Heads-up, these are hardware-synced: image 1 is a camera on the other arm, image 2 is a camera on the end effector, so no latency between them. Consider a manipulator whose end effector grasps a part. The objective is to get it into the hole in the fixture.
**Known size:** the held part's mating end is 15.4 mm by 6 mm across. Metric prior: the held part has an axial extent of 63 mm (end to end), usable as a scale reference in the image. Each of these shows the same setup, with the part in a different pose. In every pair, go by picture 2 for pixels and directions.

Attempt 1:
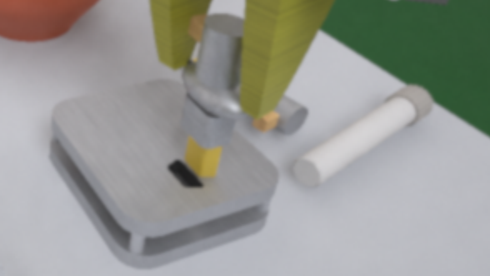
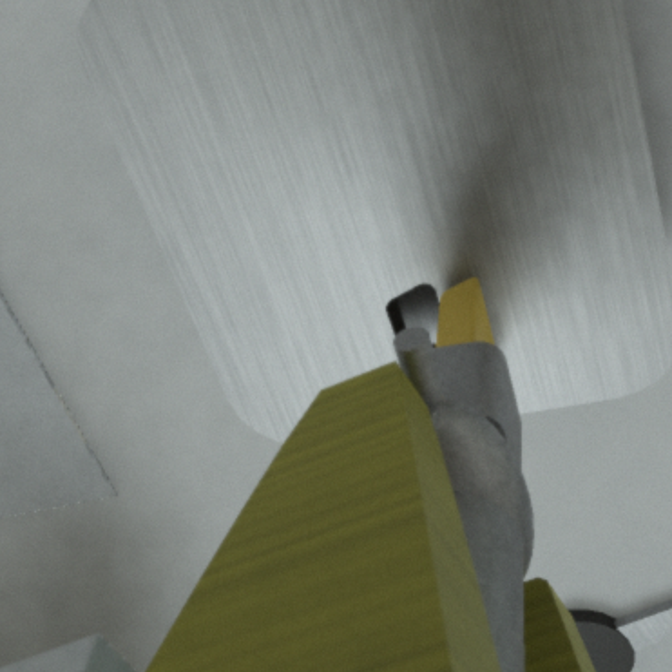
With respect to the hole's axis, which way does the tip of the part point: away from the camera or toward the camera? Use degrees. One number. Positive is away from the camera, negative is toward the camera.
0
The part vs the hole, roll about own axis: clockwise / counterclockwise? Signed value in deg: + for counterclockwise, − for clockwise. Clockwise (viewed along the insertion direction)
-2
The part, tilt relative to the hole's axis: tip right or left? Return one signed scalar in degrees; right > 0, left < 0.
0
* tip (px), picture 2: (468, 320)

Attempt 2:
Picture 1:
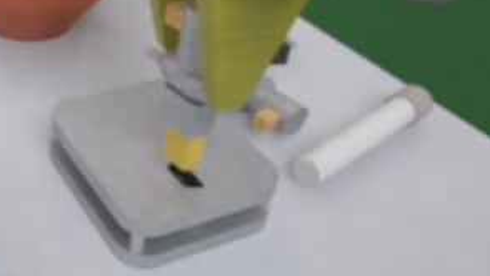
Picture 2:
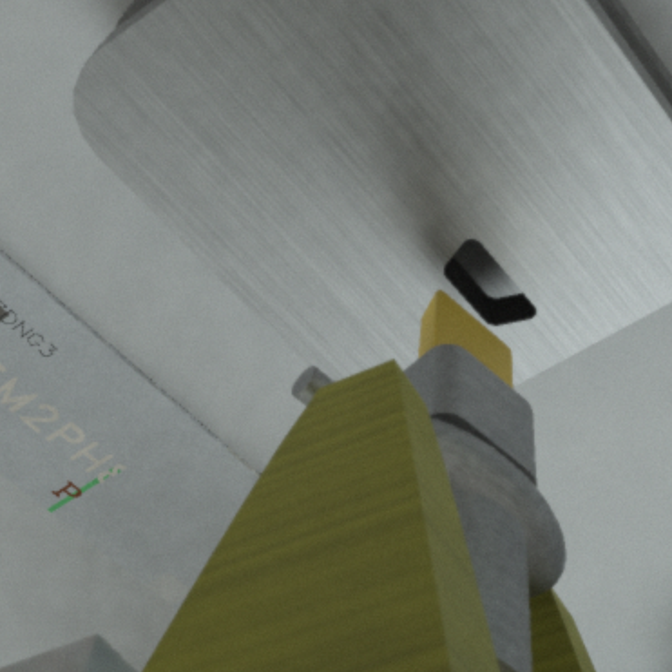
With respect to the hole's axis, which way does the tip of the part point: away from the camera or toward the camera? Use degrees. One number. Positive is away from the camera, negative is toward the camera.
3
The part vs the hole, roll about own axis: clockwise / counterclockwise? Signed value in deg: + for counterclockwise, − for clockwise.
9
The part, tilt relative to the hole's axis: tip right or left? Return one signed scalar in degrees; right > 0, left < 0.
-1
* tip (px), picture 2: (462, 330)
